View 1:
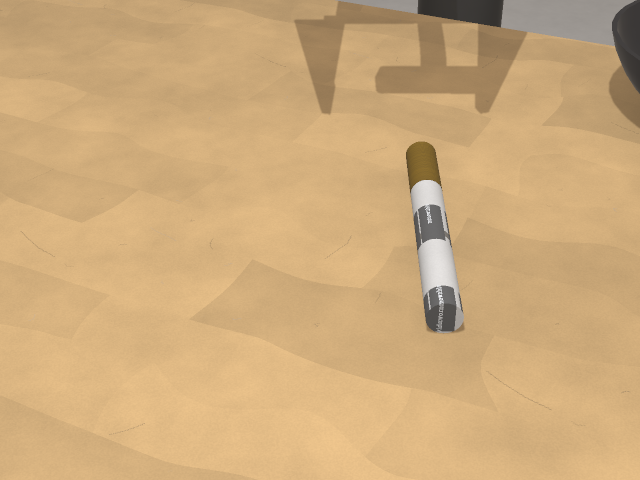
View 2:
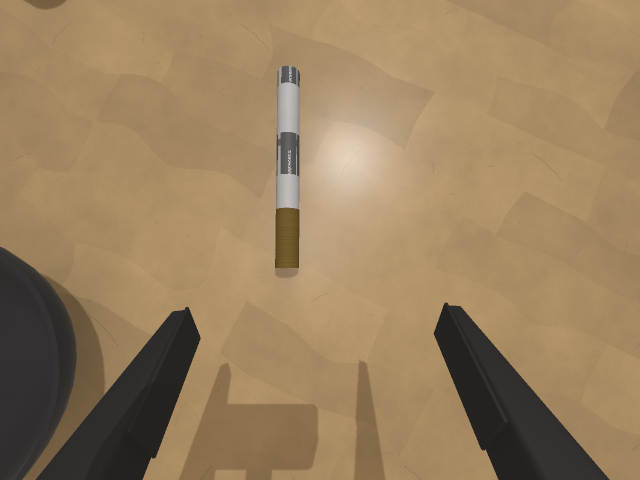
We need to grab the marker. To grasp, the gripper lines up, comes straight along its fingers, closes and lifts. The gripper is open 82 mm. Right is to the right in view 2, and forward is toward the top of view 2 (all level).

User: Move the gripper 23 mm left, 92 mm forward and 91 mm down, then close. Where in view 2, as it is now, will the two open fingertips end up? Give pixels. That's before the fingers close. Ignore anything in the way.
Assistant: (222, 158) and (343, 157)

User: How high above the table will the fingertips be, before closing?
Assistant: 13 mm

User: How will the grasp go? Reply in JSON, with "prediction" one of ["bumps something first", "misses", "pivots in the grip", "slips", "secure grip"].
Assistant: {"prediction": "secure grip"}

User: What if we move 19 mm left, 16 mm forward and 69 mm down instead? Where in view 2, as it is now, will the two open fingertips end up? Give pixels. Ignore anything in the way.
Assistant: (213, 271) and (354, 268)

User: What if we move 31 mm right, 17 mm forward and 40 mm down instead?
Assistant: (296, 270) and (465, 267)

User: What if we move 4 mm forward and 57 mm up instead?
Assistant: (21, 375) and (608, 363)

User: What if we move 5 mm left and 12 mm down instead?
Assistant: (194, 316) and (411, 312)

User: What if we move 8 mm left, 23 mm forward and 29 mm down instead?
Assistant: (206, 255) and (390, 253)

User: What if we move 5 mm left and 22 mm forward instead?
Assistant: (182, 256) and (421, 252)
